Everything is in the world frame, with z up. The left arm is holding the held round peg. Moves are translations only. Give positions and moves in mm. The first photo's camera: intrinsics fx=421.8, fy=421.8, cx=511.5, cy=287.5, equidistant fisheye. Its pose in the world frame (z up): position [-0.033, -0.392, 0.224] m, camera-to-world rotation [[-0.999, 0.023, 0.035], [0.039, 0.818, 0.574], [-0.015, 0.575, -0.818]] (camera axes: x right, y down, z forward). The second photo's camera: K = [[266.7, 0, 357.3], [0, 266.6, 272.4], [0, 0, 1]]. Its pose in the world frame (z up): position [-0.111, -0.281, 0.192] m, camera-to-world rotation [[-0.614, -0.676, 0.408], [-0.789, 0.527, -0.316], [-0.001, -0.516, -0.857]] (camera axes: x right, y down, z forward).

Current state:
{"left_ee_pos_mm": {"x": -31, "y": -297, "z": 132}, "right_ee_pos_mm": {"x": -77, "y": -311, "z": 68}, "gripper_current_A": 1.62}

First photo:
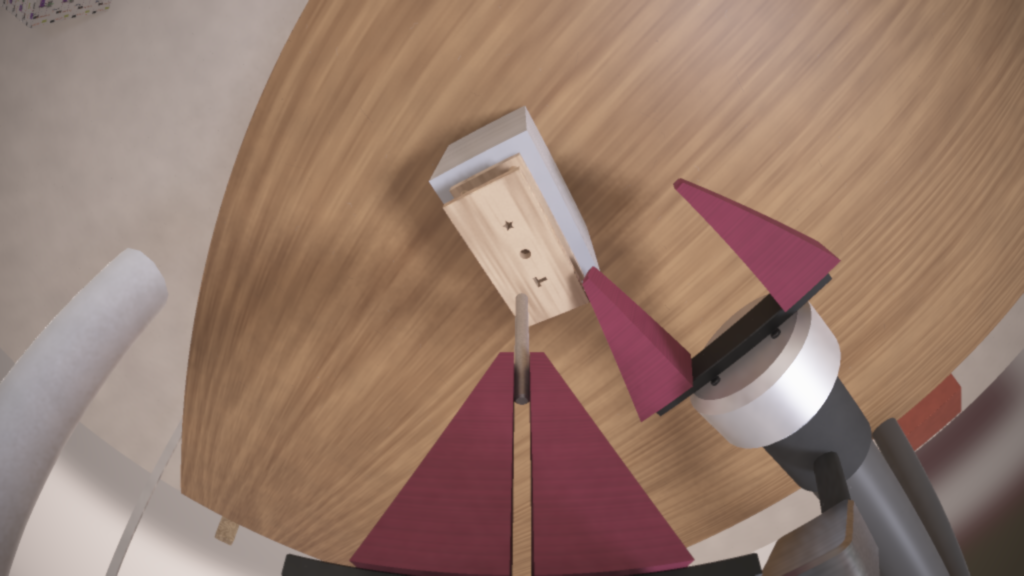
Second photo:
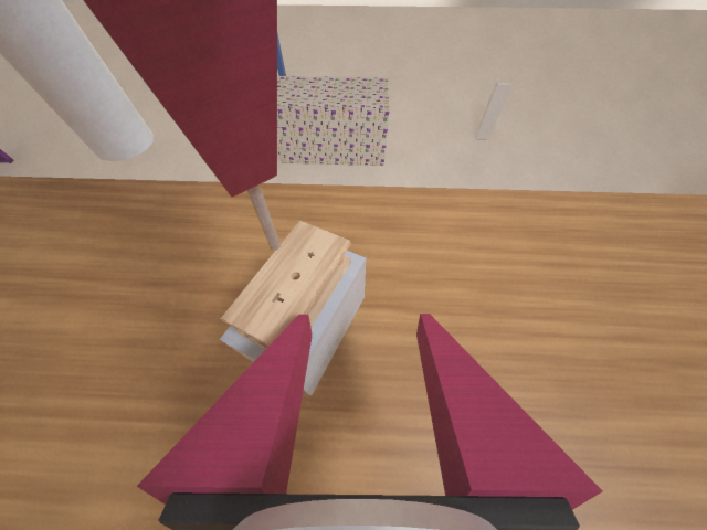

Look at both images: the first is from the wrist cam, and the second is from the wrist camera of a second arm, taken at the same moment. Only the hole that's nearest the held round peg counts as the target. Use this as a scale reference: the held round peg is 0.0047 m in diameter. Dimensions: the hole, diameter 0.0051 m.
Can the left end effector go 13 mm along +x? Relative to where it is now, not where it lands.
{"x": 13, "y": 0, "z": 0}
